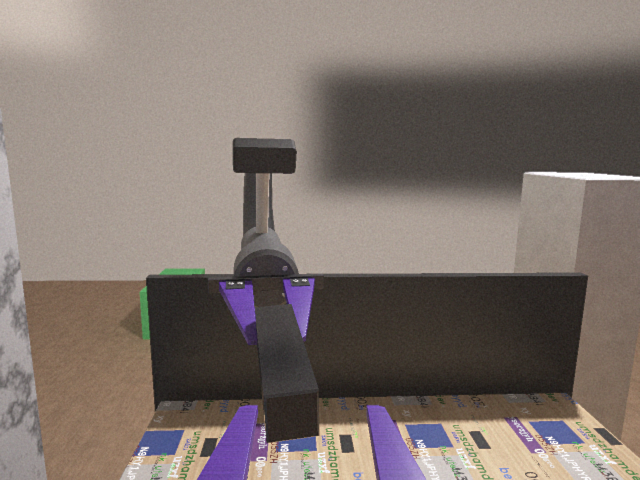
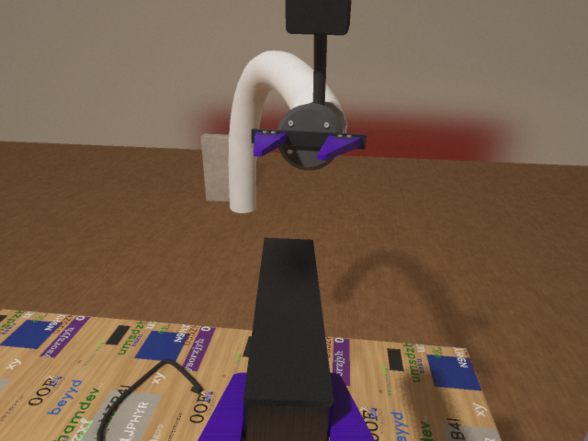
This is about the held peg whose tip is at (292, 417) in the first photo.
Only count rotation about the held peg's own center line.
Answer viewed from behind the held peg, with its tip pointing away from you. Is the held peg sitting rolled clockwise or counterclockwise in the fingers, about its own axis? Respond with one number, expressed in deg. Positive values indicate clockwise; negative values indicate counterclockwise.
2.4
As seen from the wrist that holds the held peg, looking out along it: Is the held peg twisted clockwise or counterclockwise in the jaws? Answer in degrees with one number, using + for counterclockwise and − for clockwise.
-2.4
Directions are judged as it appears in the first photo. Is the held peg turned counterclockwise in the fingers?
Yes
